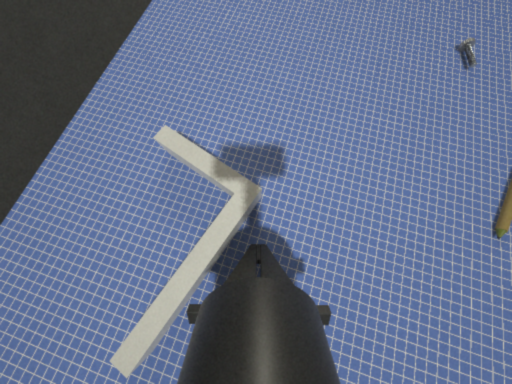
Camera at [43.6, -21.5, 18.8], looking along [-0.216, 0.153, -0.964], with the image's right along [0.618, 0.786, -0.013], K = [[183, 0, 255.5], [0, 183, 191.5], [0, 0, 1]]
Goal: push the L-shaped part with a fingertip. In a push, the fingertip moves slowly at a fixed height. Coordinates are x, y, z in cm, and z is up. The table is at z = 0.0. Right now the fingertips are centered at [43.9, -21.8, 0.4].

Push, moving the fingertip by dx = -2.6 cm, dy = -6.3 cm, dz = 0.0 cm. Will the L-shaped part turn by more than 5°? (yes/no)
yes
